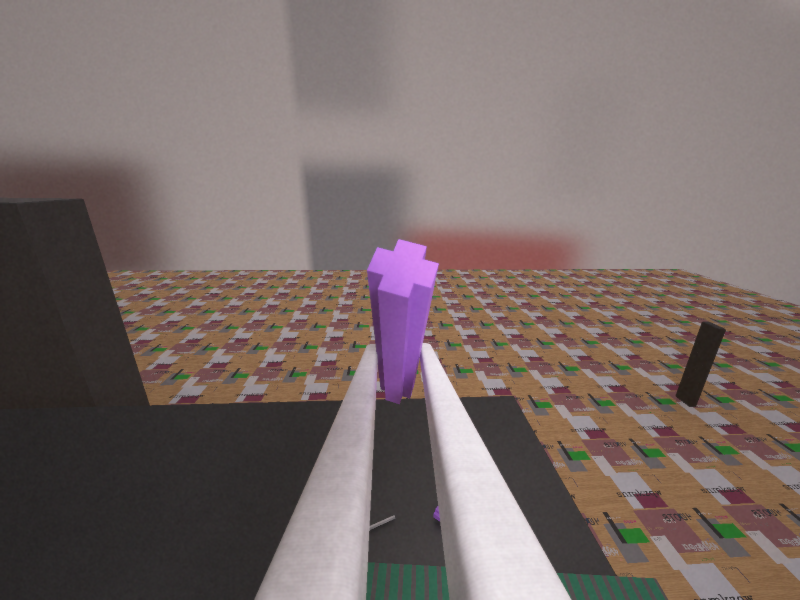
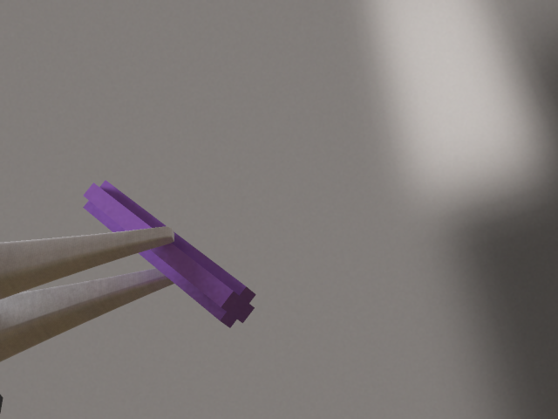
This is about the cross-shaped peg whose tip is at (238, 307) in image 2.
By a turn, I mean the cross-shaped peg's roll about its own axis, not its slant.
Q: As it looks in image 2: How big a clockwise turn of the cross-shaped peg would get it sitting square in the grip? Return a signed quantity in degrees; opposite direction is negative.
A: 19
